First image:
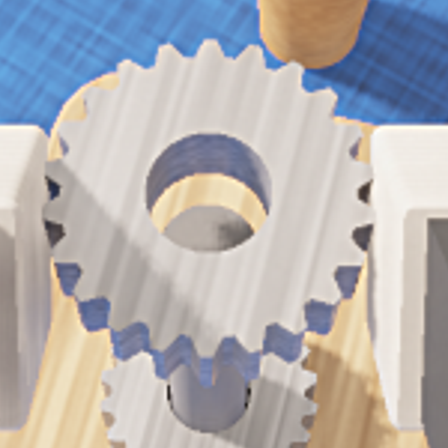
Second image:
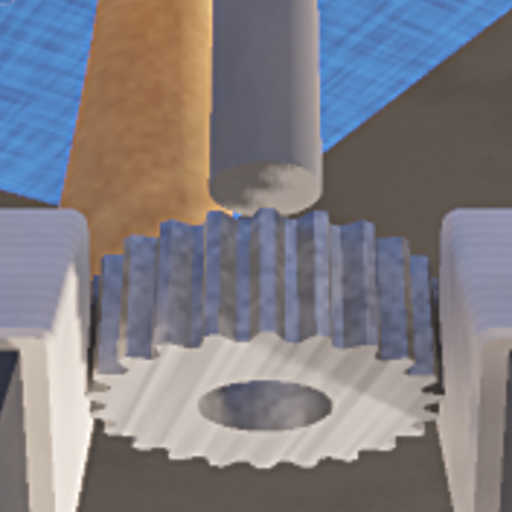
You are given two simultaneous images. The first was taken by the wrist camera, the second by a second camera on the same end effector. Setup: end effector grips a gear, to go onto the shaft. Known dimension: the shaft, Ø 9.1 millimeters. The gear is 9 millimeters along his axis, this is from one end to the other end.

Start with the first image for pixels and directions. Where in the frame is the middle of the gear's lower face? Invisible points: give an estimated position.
[208, 230]
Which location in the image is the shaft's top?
[208, 252]
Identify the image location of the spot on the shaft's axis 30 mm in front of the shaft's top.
[208, 123]
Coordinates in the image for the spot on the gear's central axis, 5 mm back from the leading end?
[208, 210]
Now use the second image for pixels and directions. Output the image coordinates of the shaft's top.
[265, 190]
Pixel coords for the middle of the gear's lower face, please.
[265, 290]
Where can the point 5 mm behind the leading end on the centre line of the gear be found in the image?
[265, 351]
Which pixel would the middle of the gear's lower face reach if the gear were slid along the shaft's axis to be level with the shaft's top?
[265, 183]
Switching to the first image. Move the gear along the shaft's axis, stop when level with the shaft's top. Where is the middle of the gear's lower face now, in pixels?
[208, 263]
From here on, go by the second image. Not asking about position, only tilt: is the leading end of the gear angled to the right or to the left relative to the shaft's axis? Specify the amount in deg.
0.0°
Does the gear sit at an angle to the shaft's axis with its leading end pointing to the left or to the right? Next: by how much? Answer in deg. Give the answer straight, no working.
0.0°
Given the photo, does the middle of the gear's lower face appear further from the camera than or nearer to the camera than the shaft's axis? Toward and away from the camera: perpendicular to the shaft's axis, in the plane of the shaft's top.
Nearer
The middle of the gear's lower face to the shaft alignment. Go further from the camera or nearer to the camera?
Further
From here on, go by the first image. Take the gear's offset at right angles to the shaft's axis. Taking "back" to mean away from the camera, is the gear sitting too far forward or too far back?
too far forward
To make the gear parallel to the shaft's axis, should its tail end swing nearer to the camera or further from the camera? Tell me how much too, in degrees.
0.1° nearer
